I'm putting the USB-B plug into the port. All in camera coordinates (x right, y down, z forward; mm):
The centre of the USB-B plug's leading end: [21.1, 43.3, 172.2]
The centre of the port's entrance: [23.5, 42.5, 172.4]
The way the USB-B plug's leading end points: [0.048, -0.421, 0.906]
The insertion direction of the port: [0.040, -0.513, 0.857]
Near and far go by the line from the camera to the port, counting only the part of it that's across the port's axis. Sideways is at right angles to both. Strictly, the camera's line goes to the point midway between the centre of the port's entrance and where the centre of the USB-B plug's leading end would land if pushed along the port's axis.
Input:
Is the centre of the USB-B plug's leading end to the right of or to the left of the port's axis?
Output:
left

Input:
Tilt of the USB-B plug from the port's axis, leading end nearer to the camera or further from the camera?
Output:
further

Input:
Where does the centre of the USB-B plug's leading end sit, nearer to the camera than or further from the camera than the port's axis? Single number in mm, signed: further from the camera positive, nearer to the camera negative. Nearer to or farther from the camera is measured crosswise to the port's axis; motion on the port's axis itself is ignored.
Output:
0.3
